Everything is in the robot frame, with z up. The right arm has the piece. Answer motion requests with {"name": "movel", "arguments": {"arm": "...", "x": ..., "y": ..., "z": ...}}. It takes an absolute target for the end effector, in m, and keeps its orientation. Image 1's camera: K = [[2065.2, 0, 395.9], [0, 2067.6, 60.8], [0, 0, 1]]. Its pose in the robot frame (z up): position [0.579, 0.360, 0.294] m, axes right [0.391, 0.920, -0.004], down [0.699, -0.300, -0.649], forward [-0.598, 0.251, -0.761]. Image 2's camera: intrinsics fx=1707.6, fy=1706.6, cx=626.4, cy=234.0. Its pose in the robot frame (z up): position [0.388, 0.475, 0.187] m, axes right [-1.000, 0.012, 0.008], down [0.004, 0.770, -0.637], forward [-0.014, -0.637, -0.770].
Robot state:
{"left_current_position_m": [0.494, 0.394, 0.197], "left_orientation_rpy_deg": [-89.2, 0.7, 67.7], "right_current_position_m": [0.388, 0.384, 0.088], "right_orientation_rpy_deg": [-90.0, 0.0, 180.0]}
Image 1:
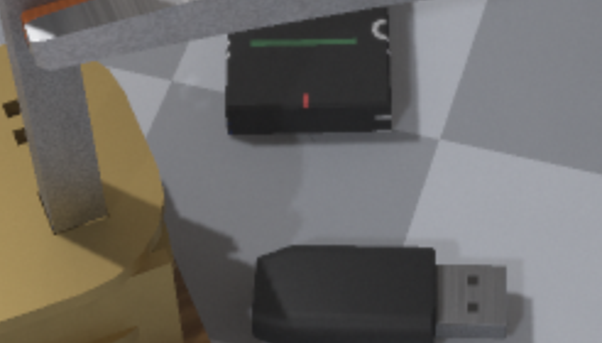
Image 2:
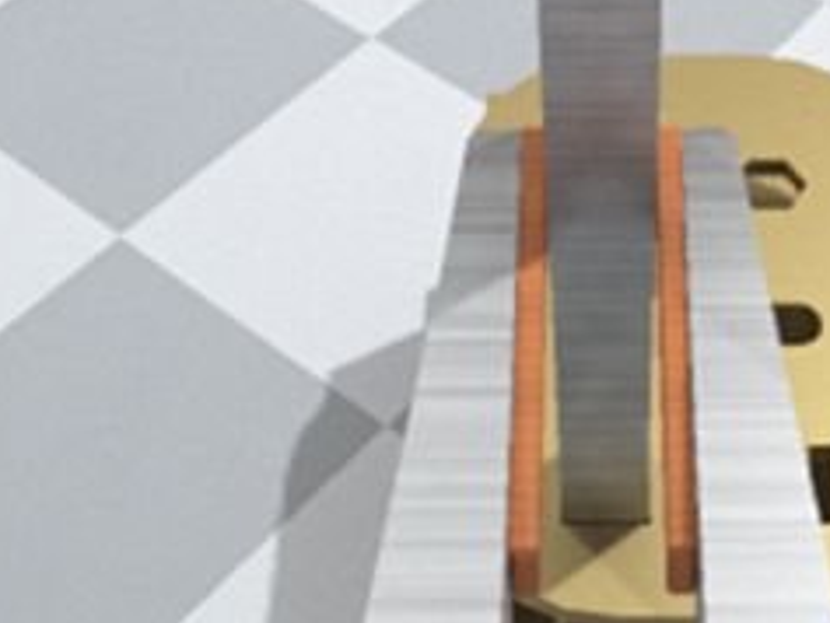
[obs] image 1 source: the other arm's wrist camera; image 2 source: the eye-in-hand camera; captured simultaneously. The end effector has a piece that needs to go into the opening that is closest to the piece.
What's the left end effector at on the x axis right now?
0.494 m
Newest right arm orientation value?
[-90.0, 0.0, 180.0]
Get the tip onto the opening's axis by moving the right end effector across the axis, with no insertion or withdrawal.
{"name": "movel", "arguments": {"arm": "right", "x": 0.388, "y": 0.384, "z": 0.088}}
